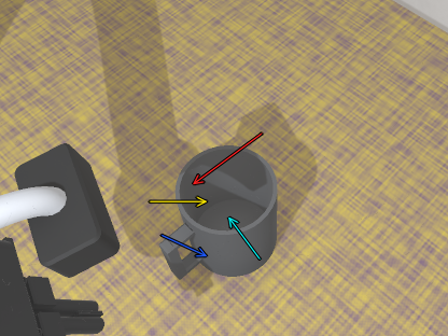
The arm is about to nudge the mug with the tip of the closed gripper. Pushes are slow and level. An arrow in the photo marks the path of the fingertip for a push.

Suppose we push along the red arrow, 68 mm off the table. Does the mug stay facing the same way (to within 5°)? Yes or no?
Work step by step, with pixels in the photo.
The push goes from (261, 133) to (193, 183).
In the photo, it goes mostly left.
The center of mass is at (226, 221). Projected to the push's height, it's at (223, 208).
The push's line passes above the center of mass.
Pushing left, above the center of mass, turns it counterclockwise.
Answer: No
